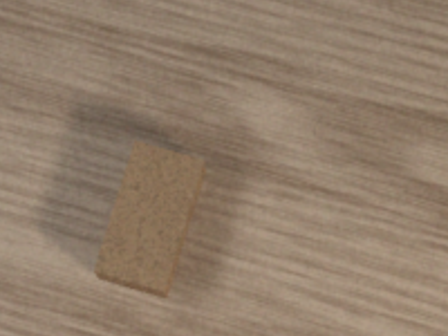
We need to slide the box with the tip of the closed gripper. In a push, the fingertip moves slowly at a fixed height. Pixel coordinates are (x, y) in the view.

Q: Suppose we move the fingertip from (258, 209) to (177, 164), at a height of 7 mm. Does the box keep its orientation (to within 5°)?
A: No

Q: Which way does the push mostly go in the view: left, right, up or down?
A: left
